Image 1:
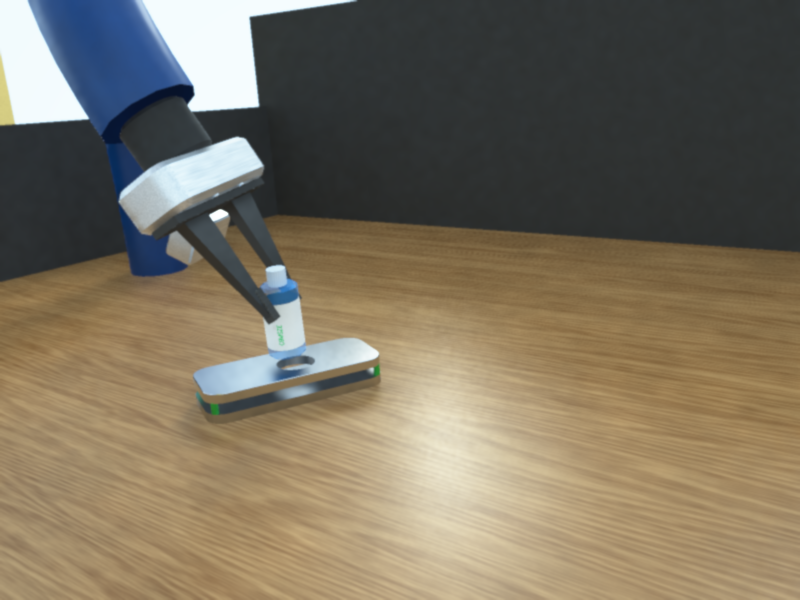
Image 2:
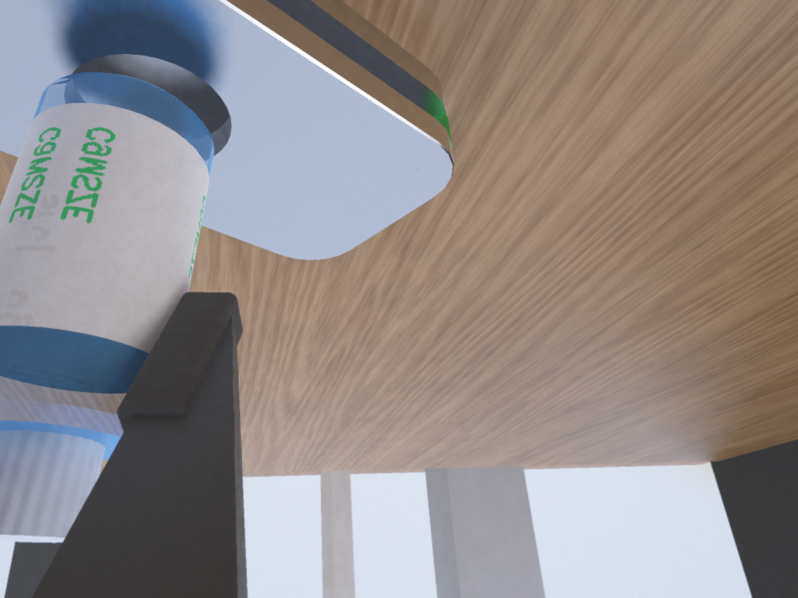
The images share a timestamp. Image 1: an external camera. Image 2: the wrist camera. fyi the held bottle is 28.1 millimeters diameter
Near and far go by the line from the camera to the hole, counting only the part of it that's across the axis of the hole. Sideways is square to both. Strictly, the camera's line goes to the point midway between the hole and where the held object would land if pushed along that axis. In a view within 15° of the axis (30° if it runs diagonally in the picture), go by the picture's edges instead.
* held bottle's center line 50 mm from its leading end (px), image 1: (278, 291)
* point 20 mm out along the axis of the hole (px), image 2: (139, 203)
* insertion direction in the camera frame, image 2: [-0.08, -0.89, 0.44]

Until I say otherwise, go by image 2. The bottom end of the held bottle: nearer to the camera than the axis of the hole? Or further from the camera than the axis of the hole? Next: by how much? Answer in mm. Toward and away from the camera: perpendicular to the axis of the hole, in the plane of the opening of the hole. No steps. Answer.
nearer, 5.0 mm
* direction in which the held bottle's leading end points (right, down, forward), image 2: [0.01, -0.90, 0.44]
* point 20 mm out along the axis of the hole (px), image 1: (293, 337)

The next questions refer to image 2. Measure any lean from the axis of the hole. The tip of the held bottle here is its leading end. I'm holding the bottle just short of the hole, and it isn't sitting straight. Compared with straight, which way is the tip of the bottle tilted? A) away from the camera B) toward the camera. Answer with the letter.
B
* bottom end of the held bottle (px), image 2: (133, 126)

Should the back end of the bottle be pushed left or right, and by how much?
Right, 4.2°

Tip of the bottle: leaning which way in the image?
Right
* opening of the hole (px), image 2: (151, 117)
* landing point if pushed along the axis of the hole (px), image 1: (288, 362)
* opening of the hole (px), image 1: (295, 362)
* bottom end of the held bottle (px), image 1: (287, 352)
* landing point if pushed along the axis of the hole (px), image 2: (138, 94)
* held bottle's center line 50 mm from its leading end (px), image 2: (58, 403)

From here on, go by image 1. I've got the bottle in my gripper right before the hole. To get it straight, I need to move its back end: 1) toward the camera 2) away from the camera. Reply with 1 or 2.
2

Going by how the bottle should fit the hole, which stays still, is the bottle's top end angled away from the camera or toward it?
The top end is angled 4.3 degrees toward the camera.
